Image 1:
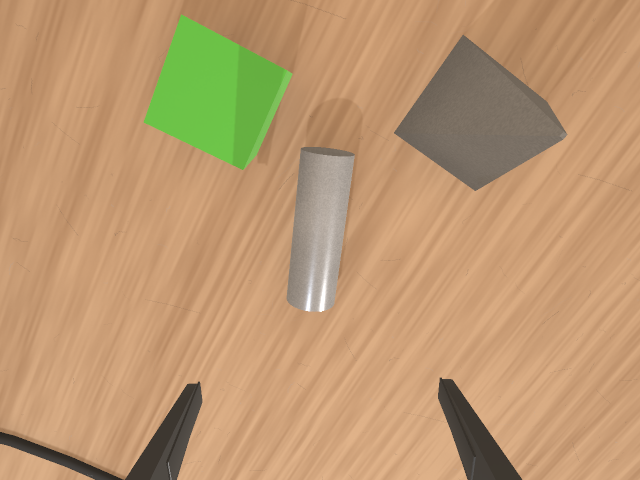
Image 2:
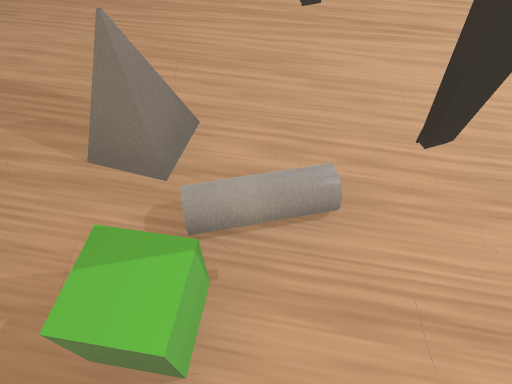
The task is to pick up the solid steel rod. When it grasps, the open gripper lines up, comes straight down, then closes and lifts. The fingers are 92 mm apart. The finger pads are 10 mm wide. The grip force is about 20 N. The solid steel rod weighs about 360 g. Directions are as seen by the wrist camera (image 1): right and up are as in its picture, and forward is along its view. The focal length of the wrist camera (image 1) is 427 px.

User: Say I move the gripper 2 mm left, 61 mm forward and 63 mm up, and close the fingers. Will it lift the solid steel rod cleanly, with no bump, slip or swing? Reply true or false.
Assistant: true

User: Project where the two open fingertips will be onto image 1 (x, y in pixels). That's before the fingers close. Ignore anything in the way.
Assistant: (229, 232) and (402, 229)

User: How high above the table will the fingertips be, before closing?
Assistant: 12 mm

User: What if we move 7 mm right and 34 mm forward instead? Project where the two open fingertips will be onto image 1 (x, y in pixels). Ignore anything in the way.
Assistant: (237, 365) and (434, 362)

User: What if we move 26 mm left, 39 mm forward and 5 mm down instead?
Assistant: (169, 372) and (361, 368)
